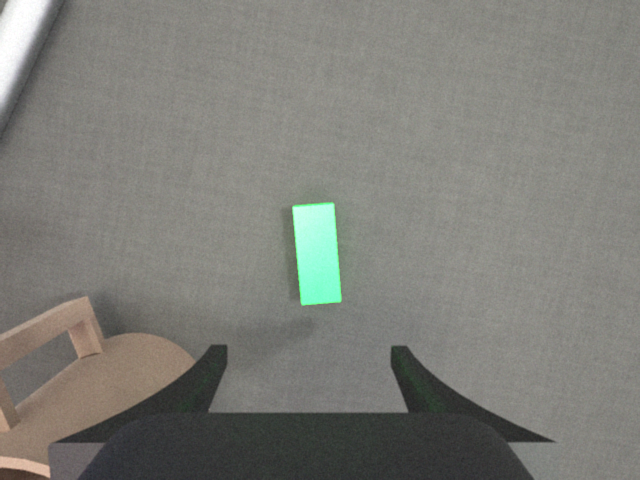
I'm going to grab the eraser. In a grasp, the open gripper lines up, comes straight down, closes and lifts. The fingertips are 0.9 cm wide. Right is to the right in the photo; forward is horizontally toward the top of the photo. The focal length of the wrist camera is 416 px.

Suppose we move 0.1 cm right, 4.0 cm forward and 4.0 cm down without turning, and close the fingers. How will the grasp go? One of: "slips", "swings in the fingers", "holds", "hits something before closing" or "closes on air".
closes on air

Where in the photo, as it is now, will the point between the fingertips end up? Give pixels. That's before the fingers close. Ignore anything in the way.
[311, 241]
